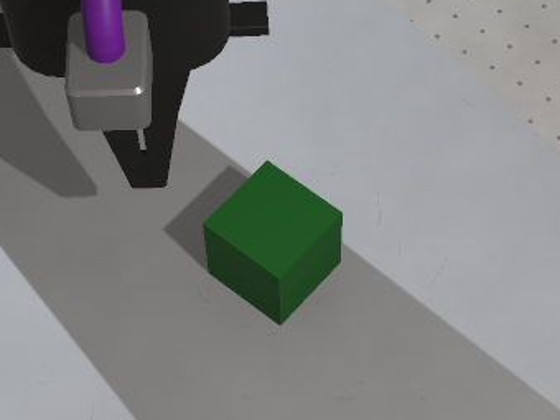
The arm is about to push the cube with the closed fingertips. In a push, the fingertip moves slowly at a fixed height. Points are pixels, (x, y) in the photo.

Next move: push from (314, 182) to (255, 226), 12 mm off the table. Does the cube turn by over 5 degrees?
Yes
